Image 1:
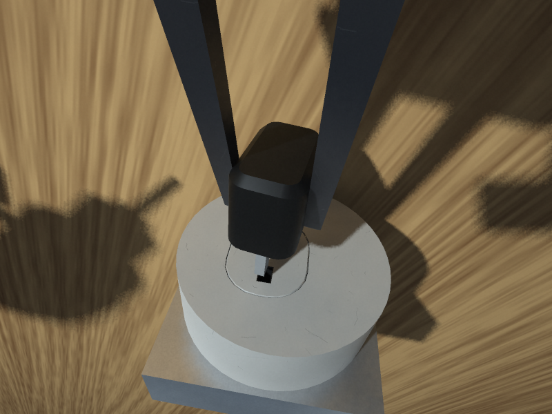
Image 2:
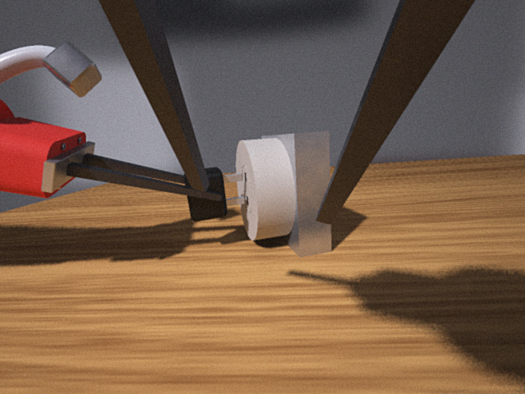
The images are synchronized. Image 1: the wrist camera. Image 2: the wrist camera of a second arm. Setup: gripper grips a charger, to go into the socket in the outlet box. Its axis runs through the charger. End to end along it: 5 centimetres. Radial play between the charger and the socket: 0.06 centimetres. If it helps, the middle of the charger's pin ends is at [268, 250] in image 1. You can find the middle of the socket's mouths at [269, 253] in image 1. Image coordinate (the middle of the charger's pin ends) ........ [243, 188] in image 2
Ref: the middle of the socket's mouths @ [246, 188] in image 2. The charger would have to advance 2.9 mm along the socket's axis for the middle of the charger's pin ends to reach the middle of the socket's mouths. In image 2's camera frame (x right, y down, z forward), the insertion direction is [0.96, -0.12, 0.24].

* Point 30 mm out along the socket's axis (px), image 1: [276, 202]
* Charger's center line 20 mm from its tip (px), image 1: [273, 215]
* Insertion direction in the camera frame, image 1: [-0.10, 0.73, 0.67]
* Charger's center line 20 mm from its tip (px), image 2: [221, 191]
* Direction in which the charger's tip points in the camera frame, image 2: [0.96, -0.16, 0.23]
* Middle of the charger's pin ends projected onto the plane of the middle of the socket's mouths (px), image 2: [246, 188]
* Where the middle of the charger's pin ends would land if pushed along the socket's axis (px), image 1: [268, 254]
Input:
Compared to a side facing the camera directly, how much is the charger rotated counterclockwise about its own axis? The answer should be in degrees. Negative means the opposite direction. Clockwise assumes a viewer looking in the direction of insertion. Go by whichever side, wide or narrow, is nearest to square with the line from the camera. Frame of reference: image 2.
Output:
-19
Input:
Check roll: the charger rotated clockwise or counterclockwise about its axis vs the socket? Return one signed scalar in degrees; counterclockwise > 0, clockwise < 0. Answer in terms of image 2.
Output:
-8
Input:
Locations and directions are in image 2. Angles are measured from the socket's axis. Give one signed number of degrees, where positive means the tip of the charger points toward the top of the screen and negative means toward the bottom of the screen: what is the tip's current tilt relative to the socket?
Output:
2
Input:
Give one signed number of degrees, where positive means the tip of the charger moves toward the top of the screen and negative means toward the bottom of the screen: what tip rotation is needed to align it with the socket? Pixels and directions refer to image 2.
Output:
-2
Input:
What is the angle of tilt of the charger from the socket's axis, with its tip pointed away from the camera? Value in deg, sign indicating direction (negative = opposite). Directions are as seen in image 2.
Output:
0
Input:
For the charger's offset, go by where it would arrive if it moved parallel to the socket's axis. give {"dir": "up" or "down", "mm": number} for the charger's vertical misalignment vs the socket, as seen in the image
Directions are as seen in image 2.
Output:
{"dir": "up", "mm": 0.8}
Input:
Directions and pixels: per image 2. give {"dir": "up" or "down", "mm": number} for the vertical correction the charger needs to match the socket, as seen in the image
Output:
{"dir": "down", "mm": 0.8}
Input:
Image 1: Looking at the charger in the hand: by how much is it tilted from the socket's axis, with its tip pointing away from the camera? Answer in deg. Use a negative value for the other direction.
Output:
-2
